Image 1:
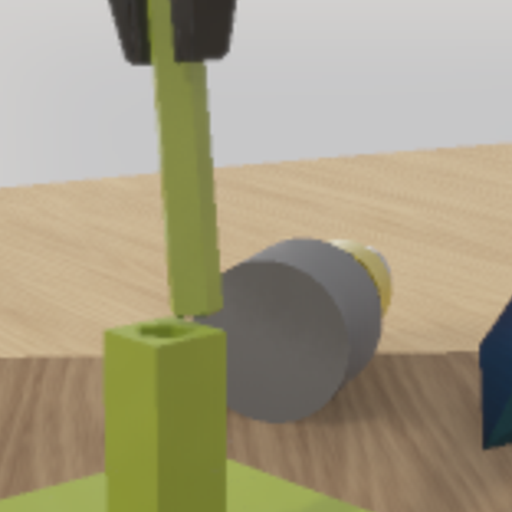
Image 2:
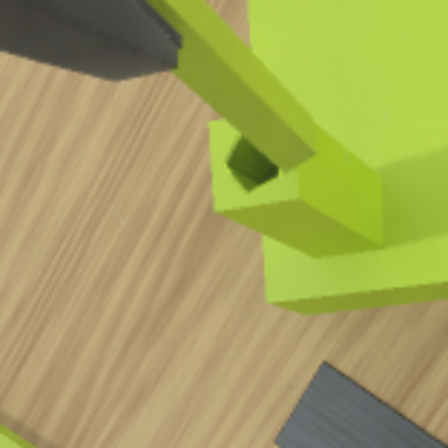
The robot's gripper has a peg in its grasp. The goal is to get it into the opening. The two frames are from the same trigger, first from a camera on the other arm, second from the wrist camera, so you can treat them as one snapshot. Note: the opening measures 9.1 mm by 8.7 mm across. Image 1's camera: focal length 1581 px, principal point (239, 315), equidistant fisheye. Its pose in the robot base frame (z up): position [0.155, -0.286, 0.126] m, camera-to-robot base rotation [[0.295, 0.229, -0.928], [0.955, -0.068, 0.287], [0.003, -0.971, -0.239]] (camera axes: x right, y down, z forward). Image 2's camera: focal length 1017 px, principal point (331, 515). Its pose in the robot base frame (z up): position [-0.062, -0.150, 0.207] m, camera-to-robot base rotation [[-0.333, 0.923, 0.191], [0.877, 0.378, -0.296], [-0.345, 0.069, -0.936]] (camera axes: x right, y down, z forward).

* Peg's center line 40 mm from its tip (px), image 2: (151, 5)
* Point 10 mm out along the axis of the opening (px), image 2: (223, 141)
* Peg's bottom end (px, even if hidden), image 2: (293, 143)
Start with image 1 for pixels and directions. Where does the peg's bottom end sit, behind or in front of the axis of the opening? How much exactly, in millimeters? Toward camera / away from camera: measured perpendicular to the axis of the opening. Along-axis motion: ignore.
Behind, 5.1 mm
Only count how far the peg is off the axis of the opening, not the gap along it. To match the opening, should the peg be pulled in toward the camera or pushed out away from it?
Pulled in
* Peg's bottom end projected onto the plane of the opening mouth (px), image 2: (296, 146)
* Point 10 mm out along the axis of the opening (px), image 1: (163, 268)
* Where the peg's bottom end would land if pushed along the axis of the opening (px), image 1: (195, 322)
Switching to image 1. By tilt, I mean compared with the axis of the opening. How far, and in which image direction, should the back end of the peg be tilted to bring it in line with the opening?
4° to the right
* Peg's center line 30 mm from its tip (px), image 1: (181, 126)
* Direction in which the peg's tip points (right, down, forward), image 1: [0.07, 0.98, 0.16]
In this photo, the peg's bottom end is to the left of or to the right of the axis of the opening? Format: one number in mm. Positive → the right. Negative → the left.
5.0
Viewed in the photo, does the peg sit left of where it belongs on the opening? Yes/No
No
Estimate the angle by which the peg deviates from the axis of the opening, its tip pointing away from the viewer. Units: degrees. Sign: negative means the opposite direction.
-5
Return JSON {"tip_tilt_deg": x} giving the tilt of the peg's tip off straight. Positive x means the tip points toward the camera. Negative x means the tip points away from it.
{"tip_tilt_deg": 5}
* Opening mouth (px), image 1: (164, 330)
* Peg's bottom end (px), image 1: (195, 313)
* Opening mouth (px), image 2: (253, 159)
